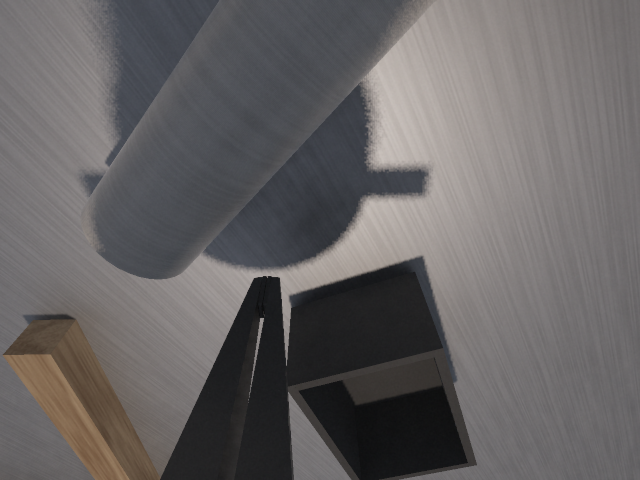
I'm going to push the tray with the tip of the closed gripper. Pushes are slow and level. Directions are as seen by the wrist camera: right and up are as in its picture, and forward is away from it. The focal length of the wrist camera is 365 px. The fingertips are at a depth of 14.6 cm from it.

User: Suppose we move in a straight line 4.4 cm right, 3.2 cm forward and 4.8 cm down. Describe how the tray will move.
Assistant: It slides along with almost no turn.

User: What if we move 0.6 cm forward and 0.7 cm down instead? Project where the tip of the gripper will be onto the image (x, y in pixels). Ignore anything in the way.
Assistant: (271, 296)
